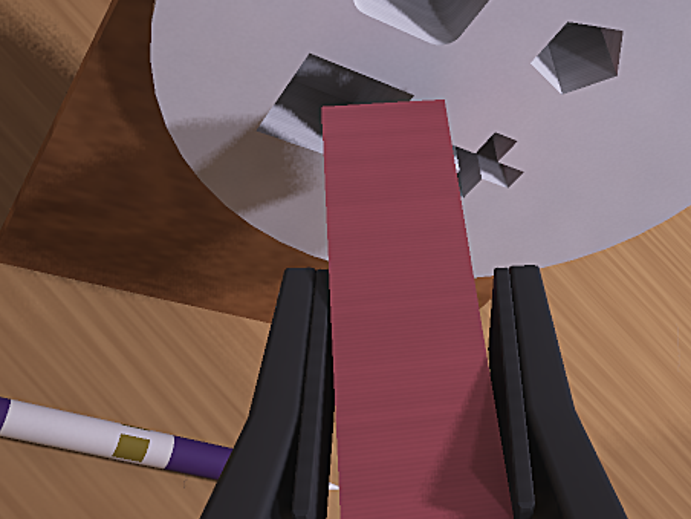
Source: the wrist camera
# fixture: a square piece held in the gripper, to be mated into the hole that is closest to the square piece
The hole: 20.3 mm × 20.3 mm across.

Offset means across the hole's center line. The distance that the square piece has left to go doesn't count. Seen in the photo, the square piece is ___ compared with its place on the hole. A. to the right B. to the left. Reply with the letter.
A

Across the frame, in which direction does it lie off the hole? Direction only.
right

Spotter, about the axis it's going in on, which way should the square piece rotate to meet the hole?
Clockwise

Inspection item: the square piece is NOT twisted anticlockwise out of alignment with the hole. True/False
False

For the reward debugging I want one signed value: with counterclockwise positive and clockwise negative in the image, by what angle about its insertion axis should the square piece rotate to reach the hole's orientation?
-33°
